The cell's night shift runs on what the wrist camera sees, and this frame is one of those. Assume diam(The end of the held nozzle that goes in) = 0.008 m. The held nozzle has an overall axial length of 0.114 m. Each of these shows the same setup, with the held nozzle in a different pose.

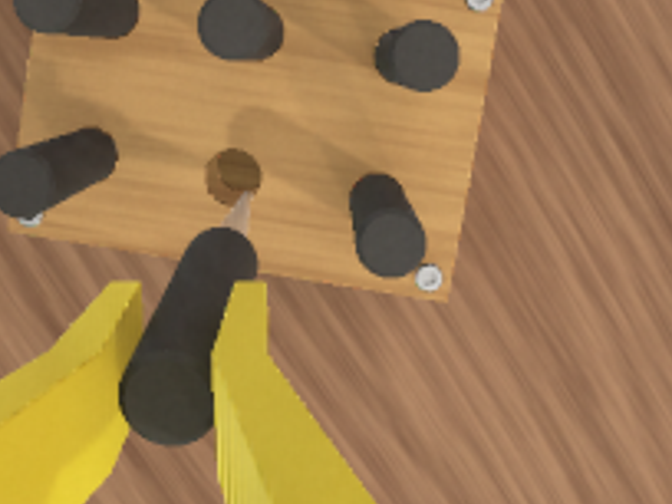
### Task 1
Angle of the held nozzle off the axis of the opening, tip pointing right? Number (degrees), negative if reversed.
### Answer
+1
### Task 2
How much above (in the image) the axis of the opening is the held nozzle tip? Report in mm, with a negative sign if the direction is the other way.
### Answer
-2.0
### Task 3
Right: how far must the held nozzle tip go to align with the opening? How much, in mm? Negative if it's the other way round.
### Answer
-4.6
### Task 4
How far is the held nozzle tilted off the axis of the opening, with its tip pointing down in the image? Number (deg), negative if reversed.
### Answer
-6

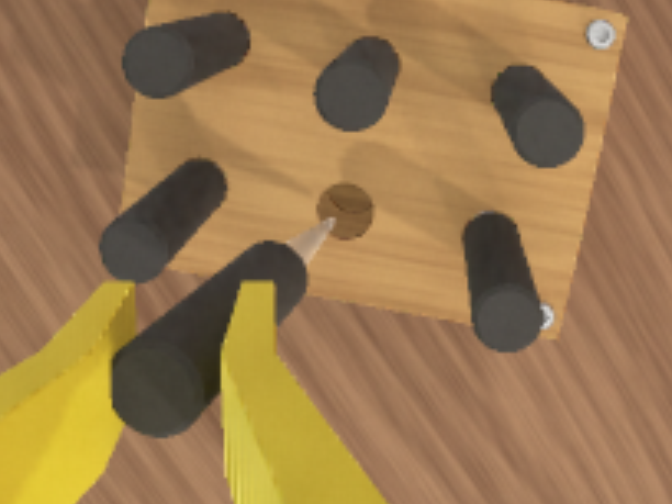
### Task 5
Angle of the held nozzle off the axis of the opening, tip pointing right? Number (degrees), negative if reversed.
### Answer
+6
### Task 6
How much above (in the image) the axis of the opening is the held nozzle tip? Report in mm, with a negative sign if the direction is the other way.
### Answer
+0.8
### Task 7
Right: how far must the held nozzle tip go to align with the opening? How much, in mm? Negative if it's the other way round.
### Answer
+1.9
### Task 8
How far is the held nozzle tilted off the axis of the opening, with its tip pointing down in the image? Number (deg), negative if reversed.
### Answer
+2

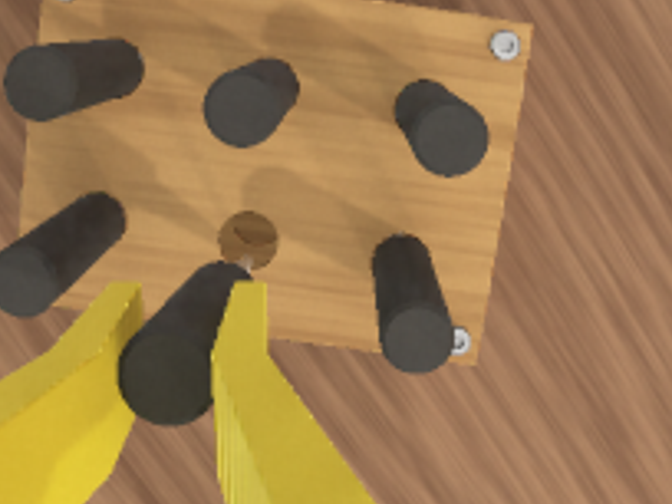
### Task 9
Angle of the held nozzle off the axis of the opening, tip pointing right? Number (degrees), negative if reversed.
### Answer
0
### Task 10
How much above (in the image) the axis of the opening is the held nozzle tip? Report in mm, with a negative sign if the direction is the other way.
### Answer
-3.9
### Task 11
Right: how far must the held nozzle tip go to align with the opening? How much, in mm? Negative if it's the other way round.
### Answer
0.0
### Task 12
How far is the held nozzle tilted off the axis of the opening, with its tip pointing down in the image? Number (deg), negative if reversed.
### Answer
+5
